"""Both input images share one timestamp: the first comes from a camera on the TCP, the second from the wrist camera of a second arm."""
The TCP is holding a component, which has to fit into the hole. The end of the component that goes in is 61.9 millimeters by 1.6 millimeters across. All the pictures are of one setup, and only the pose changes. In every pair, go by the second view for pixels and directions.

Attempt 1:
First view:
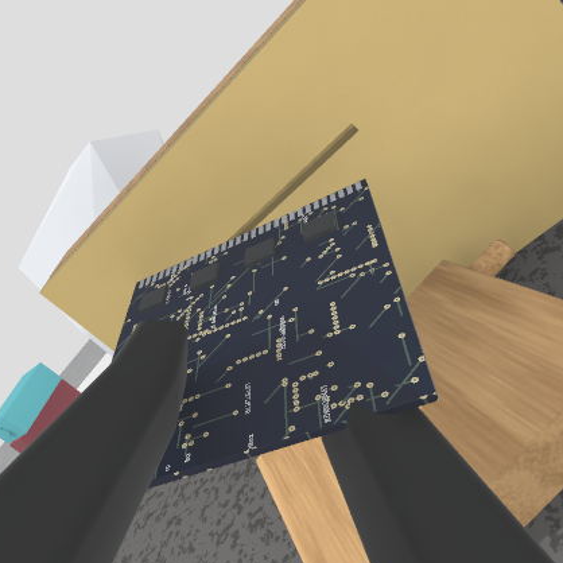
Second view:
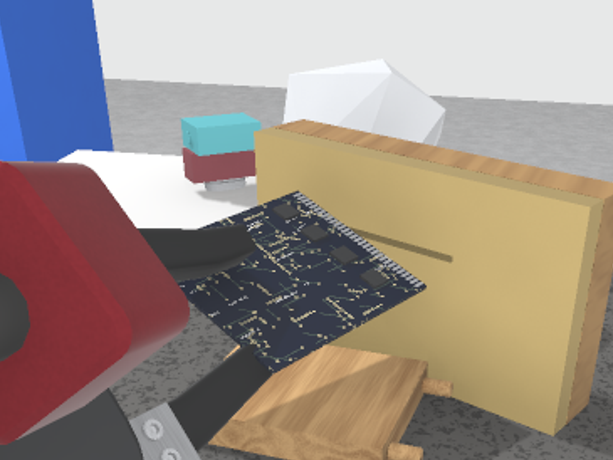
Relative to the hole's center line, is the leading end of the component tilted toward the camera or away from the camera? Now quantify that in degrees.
Toward, 6 degrees

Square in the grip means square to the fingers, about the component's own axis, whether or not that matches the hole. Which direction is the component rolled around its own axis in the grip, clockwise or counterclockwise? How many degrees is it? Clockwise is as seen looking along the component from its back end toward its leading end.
Counterclockwise, 31 degrees

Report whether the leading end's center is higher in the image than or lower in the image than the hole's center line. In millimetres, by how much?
Higher, 2.0 mm

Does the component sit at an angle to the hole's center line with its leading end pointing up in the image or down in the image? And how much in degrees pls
Up, 1 degree

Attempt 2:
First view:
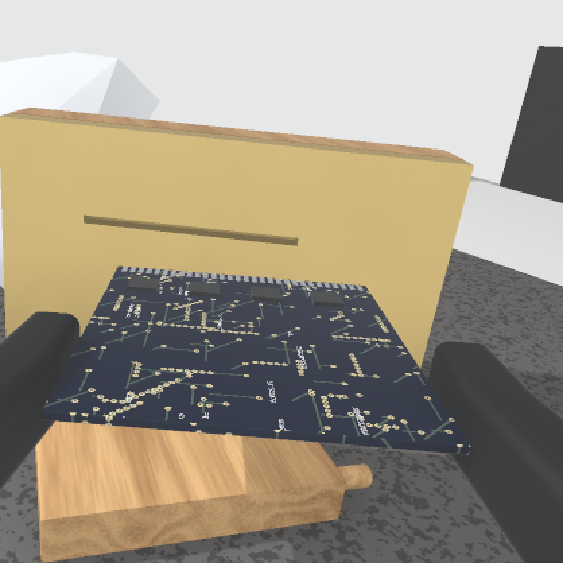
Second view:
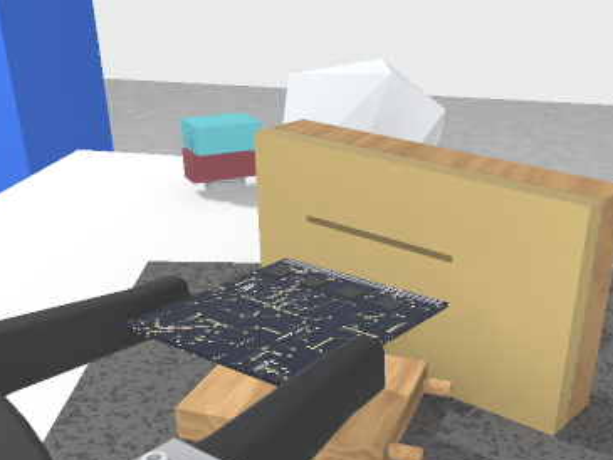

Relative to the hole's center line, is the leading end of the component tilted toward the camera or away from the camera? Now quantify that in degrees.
Away, 2 degrees

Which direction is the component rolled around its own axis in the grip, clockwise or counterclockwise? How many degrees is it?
Clockwise, 2 degrees

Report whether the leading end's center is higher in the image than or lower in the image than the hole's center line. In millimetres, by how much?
Lower, 11.1 mm

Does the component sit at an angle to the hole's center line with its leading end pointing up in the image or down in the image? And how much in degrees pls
0 degrees
